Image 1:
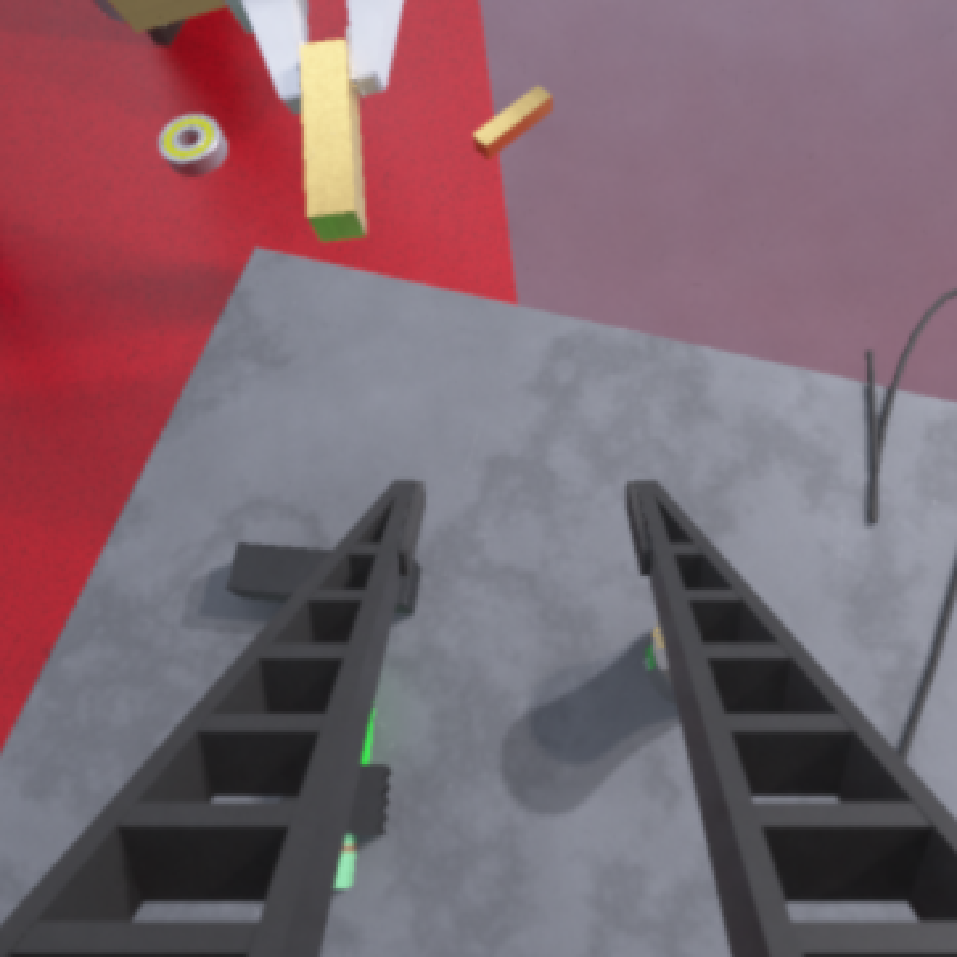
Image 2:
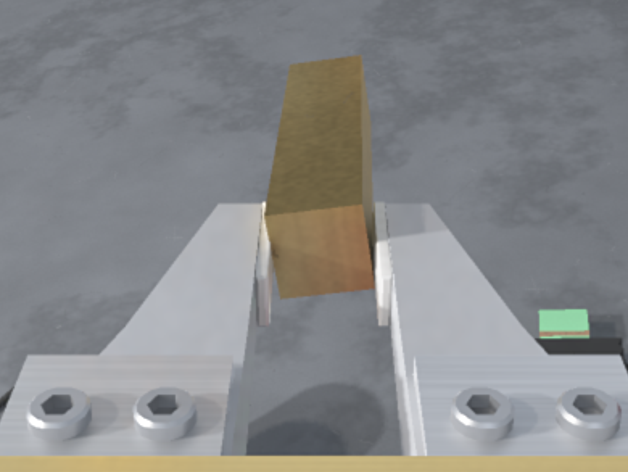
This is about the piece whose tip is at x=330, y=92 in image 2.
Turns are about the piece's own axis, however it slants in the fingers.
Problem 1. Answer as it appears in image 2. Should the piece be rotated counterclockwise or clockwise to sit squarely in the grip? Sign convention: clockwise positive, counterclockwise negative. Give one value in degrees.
9

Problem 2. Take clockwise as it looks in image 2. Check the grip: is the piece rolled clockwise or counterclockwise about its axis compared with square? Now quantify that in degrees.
9° counterclockwise

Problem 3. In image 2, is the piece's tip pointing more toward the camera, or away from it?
Away

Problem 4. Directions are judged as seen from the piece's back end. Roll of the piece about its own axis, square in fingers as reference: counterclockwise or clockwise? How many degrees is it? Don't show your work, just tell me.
9° counterclockwise
